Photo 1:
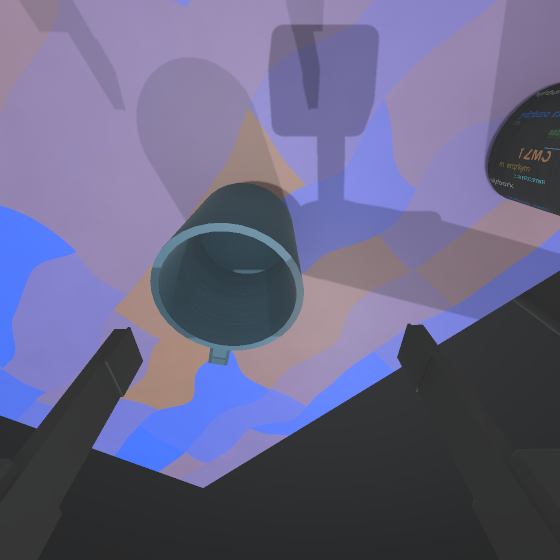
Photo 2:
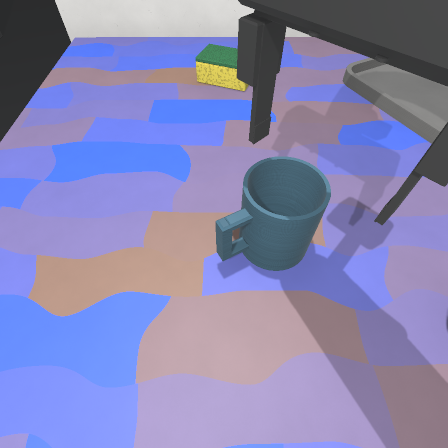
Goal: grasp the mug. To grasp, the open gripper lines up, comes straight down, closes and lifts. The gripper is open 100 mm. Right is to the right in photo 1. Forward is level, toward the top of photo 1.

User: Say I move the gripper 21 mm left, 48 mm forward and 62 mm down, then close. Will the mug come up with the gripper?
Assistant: No
